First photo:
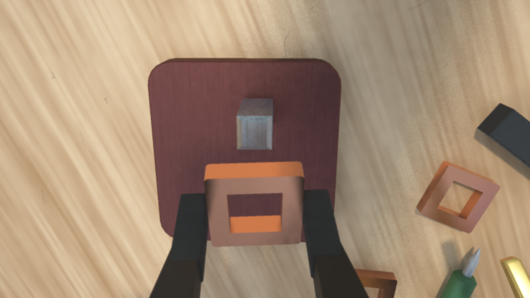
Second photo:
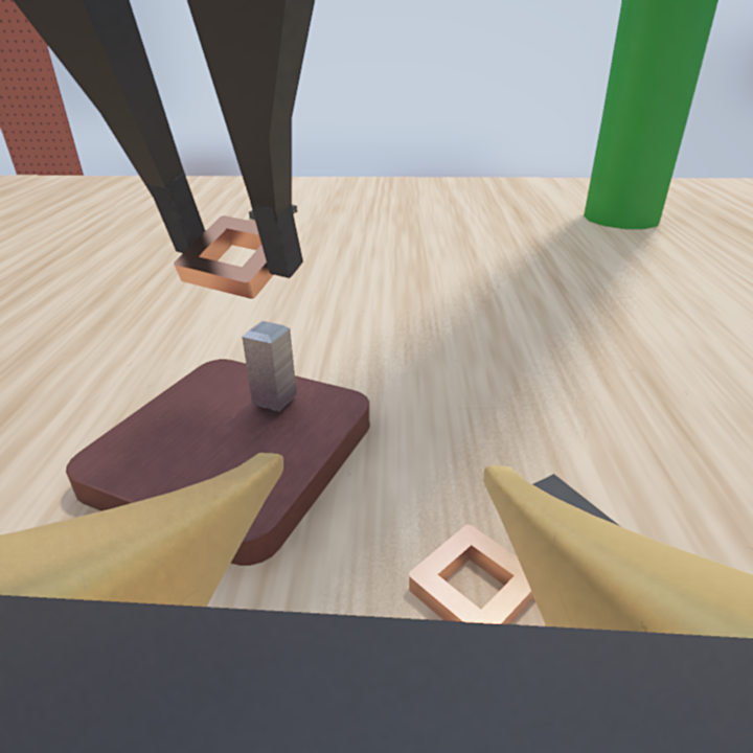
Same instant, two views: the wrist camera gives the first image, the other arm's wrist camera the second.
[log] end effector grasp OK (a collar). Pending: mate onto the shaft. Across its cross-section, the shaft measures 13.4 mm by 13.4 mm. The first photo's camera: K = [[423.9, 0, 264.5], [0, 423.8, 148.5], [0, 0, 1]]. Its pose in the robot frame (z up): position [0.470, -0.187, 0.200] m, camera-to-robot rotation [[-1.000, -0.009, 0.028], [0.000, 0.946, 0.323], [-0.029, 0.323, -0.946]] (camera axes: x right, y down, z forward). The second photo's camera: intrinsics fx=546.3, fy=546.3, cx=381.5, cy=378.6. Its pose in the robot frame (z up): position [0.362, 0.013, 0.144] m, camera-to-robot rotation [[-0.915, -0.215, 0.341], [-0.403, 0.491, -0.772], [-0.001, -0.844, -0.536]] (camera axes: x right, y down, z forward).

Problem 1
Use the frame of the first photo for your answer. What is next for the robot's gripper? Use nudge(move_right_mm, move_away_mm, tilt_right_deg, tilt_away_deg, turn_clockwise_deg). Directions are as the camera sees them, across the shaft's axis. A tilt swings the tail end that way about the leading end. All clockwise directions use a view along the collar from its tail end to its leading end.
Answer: nudge(-3.5, -11.6, -6, -17, 1)
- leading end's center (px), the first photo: (254, 197)
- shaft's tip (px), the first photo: (254, 134)
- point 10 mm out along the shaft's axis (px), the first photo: (252, 142)
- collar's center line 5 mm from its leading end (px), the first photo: (255, 208)
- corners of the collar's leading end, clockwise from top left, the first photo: (205, 163), (302, 160), (298, 227), (213, 230)
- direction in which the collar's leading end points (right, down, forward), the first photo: [-0.04, -0.59, 0.81]
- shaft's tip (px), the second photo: (265, 327)
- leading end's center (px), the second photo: (239, 264)
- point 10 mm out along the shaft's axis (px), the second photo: (262, 303)
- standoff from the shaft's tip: 29.9 mm
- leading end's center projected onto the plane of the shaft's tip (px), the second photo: (251, 342)
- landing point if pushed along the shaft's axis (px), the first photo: (258, 164)
